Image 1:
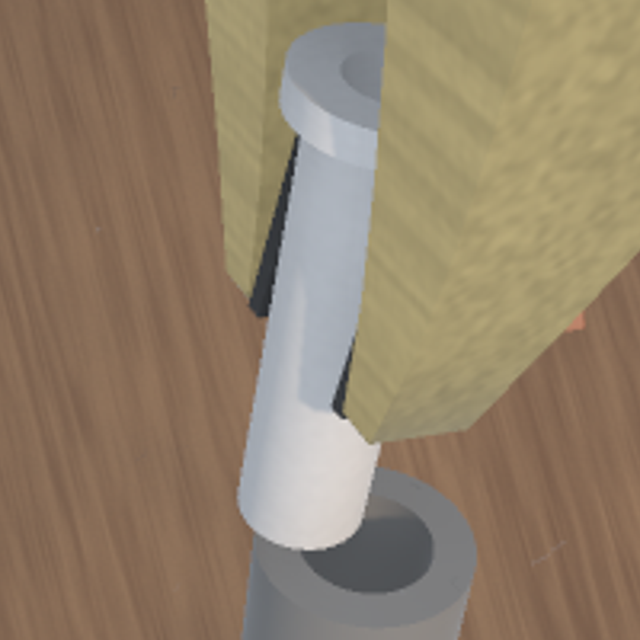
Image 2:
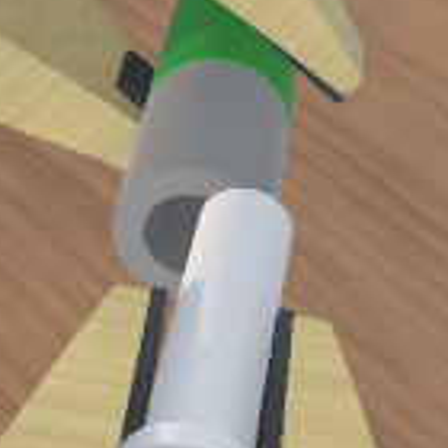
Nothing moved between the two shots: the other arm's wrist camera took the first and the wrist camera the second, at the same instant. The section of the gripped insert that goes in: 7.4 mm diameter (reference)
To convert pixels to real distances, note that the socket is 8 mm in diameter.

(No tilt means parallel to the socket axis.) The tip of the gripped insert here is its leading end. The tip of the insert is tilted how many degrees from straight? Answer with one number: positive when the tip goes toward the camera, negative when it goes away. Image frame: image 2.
+2°
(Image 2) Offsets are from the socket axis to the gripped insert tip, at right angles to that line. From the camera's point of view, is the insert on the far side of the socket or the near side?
The near side
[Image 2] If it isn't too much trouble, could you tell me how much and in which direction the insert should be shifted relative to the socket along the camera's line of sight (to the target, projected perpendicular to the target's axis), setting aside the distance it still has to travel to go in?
2.1 mm away from the camera
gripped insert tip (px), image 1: (301, 502)
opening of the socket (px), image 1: (366, 542)
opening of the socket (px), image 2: (192, 235)
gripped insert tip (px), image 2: (245, 226)
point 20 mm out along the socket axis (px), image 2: (155, 411)
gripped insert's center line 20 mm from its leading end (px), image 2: (205, 407)
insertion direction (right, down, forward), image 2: [0.09, -0.47, 0.88]
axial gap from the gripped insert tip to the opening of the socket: 0.3 mm
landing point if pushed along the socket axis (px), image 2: (246, 223)
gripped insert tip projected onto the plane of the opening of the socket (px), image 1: (300, 506)
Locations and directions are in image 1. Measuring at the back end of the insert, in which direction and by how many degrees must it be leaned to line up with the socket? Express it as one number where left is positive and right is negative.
+3°
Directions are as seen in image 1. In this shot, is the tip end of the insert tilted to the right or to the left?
It's tilted to the left.
